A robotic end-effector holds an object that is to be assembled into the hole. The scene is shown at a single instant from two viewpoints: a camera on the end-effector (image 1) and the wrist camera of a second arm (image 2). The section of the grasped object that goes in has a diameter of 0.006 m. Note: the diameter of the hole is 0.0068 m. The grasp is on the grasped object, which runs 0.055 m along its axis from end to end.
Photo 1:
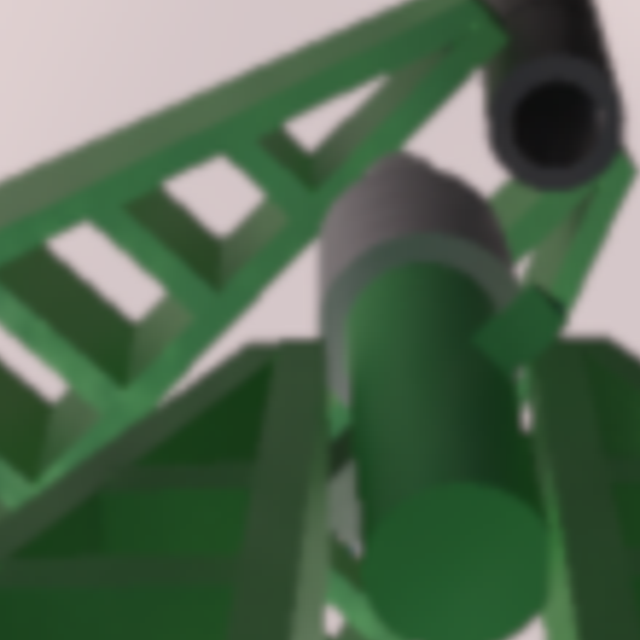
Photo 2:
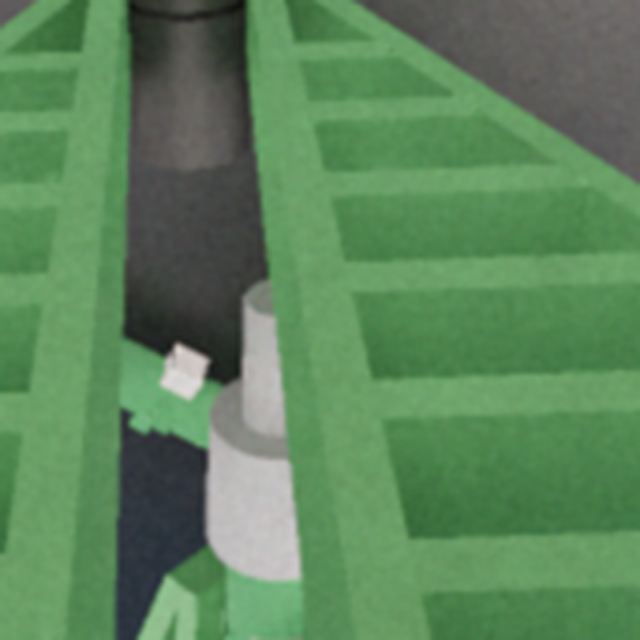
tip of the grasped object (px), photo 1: (402,192)
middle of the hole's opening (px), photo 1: (556,125)
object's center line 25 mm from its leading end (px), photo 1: (423,329)
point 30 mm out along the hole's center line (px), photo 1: (584,281)
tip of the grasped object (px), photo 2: (279,298)
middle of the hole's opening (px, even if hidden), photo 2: (191,143)
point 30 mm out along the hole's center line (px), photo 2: (202,421)
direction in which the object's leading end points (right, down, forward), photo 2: [-0.01, -0.91, -0.42]
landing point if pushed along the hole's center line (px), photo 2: (277,185)
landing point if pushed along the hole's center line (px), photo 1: (402,140)

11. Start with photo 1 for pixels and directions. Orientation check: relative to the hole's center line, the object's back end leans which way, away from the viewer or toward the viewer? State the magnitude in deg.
1 degree toward

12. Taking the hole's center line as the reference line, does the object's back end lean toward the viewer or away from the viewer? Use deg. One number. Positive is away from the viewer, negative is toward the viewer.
-1

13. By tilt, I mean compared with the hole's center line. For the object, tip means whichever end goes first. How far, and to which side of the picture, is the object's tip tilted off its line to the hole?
3° to the left
